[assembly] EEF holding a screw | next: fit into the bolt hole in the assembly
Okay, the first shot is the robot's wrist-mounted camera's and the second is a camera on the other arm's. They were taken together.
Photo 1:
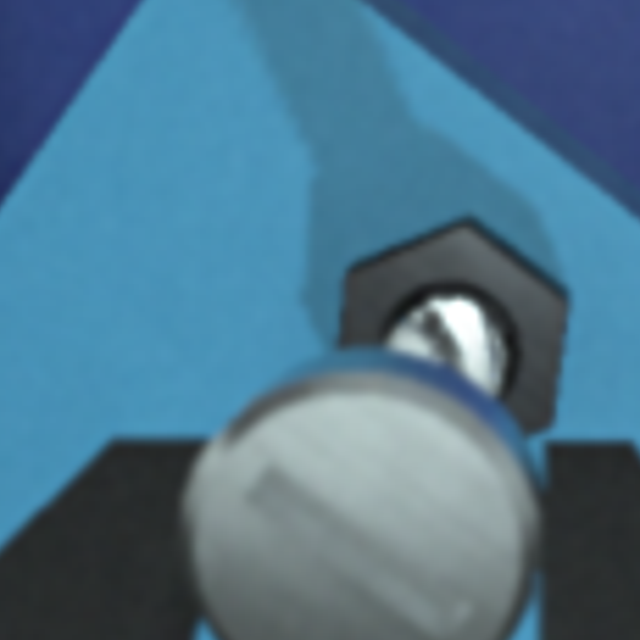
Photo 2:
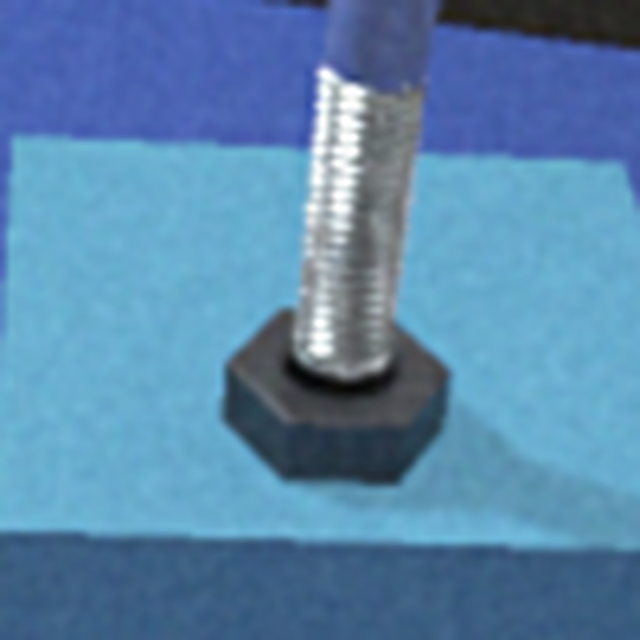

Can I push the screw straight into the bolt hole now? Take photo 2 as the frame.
Yes. It's lined up and straight, so push it straight in.
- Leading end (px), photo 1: (448, 354)
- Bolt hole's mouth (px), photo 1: (450, 351)
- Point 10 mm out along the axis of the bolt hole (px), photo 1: (441, 371)
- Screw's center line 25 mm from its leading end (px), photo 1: (422, 411)
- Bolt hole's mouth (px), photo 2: (340, 363)
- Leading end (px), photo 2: (342, 350)
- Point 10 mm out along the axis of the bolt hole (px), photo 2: (350, 279)
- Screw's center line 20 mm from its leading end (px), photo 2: (362, 178)
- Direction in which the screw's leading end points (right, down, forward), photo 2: [-0.08, 0.80, 0.59]
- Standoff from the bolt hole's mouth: 1.5 mm
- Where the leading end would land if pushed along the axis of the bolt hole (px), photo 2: (340, 362)
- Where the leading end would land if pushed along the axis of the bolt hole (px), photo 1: (449, 351)
